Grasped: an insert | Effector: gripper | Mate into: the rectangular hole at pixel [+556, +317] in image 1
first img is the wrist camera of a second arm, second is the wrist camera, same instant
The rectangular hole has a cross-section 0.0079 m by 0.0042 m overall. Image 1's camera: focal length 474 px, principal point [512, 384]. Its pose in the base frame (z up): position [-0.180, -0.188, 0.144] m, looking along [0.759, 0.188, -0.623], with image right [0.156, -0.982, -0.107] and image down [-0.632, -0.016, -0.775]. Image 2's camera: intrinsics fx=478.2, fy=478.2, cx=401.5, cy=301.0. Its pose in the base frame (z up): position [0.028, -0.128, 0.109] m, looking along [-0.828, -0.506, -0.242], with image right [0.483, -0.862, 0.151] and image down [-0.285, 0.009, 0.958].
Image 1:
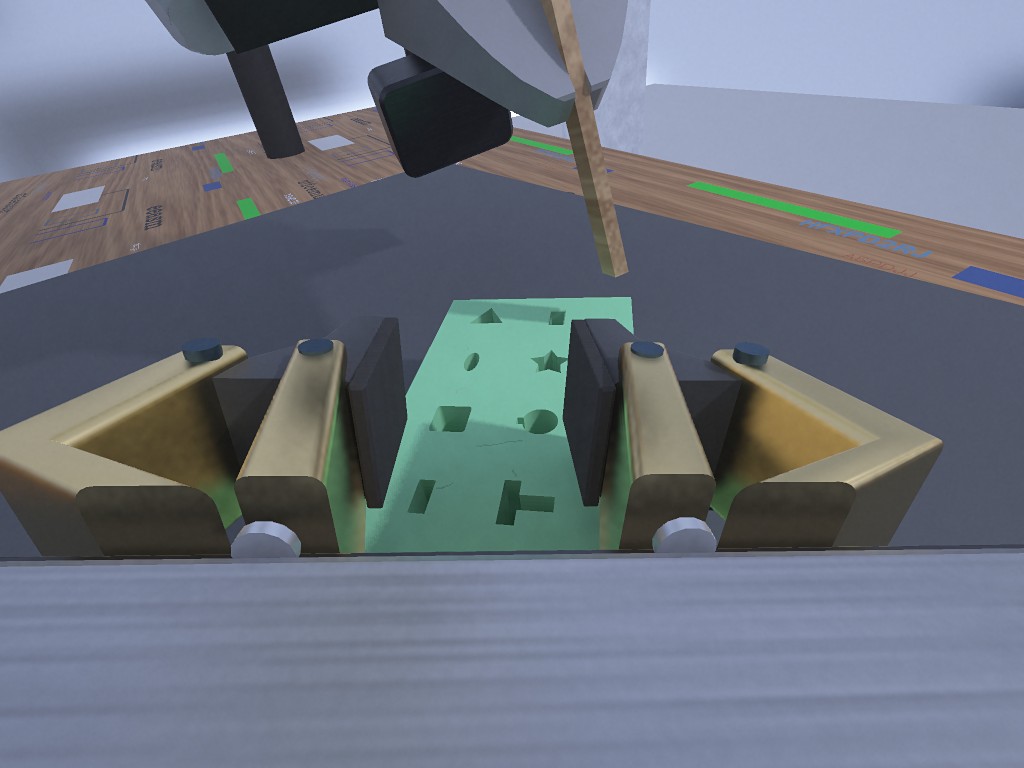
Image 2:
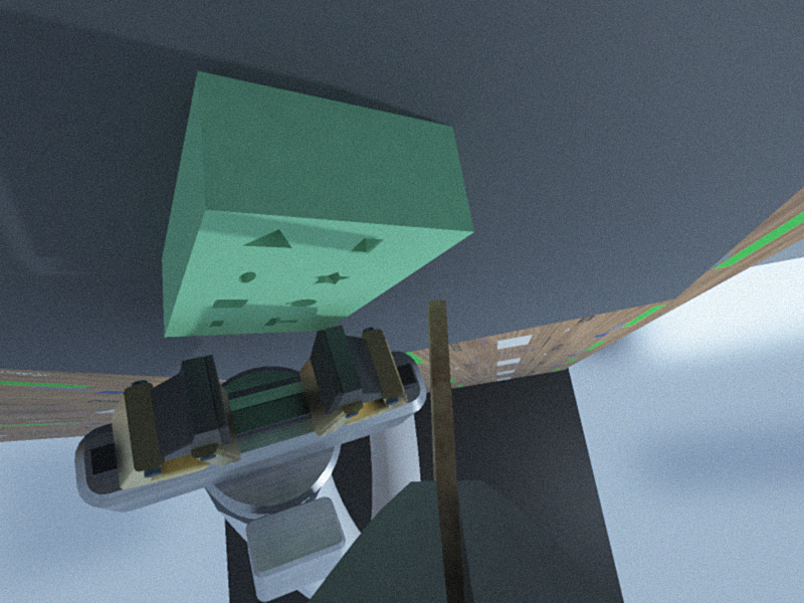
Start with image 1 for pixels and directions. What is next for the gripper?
Tilt the insert's tail end 13° right and 9° to the near side, pivoting on its tip. Roll it 29° clockwise, as seen from its tail end. Shift the insert 16.3 mm left and 1.4 mm to the far side. Then guide it straight in.
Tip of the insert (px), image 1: [615, 272]
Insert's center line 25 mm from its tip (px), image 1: [592, 175]
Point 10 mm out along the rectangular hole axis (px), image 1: [555, 286]
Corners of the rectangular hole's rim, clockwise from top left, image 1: [550, 310], [564, 310], [563, 324], [548, 324]
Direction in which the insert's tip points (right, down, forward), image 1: [0.31, 0.84, 0.44]
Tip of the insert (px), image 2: [436, 307]
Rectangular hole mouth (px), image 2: [365, 246]
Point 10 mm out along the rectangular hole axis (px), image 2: [372, 289]
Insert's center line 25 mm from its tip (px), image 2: [441, 415]
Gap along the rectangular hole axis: 14.1 mm
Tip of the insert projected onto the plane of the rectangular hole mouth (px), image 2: [426, 250]
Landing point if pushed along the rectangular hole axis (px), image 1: [613, 317]
